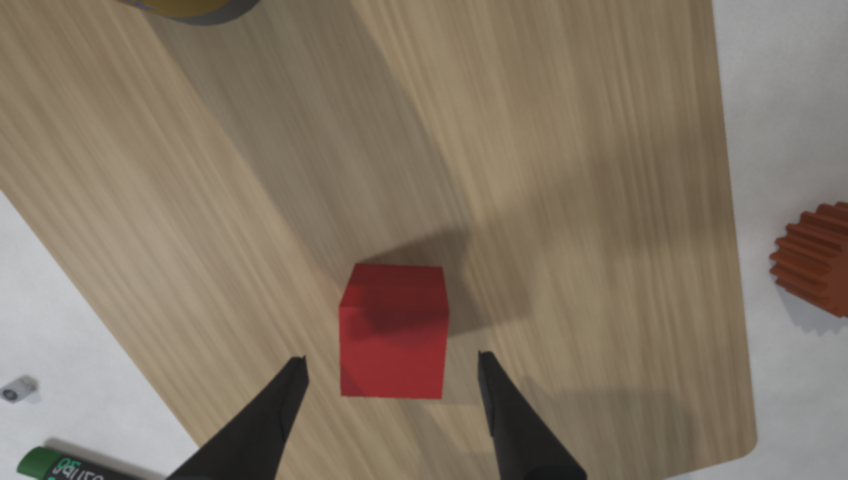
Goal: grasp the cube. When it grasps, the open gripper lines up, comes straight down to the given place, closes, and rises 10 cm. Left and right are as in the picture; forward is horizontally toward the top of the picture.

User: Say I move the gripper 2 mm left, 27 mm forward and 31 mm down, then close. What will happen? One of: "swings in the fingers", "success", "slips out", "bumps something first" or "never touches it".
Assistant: never touches it

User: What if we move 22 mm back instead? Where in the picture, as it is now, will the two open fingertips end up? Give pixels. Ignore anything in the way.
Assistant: [314, 420] and [474, 416]

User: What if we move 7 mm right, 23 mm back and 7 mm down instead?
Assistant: [339, 407] and [491, 402]

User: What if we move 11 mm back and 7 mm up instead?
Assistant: [305, 411] and [479, 406]

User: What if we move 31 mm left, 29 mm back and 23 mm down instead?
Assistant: [255, 393] and [391, 389]
